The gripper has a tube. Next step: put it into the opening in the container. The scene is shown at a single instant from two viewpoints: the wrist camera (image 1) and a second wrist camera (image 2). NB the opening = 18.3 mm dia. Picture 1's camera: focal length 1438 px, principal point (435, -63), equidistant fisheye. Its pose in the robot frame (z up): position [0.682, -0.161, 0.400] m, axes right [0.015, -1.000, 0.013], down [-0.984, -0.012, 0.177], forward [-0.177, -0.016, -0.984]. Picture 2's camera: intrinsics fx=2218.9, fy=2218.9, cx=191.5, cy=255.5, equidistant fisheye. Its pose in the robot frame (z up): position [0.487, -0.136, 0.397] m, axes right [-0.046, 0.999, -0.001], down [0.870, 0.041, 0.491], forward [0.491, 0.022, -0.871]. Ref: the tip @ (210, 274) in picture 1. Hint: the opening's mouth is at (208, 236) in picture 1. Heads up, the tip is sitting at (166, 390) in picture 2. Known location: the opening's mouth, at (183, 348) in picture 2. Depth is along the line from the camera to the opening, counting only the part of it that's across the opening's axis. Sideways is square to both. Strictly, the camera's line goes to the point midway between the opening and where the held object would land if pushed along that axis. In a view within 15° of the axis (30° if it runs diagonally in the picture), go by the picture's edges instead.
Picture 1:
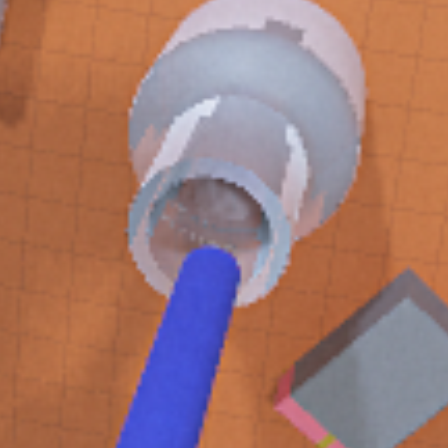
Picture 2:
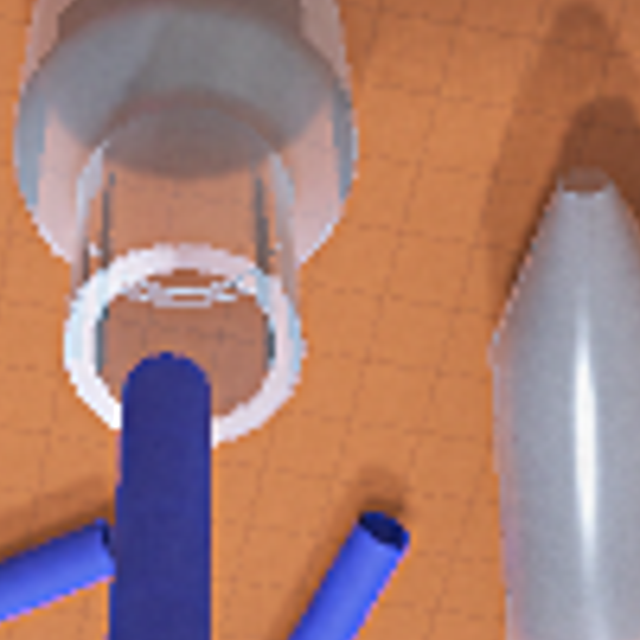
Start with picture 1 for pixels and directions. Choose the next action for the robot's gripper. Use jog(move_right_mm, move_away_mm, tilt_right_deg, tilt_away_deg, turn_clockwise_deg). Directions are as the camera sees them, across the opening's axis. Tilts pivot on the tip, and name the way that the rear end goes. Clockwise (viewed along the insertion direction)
jog(-2.1, -0.9, 0, 0, 0)
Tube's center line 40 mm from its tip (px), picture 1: (166, 416)
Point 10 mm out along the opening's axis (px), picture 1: (198, 263)
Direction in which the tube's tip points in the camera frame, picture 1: [-0.02, -0.18, 0.98]
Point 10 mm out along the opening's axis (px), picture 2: (183, 403)
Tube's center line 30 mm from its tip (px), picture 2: (160, 582)
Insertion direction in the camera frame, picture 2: [0.00, -0.49, 0.87]
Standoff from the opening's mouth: 10 mm
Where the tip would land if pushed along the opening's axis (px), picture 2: (167, 334)
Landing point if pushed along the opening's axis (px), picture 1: (220, 246)
